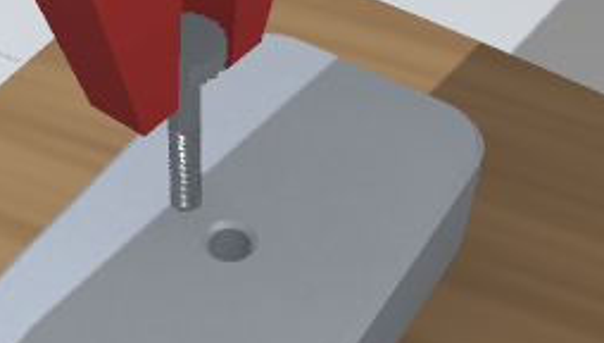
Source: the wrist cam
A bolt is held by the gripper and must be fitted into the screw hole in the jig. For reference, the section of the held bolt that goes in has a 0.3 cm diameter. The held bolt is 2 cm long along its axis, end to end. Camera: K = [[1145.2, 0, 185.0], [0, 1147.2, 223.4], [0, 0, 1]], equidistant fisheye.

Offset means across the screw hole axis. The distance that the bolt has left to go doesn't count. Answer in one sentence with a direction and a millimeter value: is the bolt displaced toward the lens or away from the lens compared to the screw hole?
It is displaced 3.1 mm away from the lens.
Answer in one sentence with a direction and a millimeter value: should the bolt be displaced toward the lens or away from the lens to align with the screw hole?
It should be displaced 3.1 mm toward the lens.
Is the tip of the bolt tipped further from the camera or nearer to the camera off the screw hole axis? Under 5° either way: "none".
none
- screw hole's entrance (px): (229, 240)
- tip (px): (186, 201)
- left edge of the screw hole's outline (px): (208, 240)
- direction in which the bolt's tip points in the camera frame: [0.01, 0.66, 0.75]
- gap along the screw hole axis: 2.0 mm
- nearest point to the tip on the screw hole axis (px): (230, 226)
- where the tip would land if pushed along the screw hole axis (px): (186, 215)
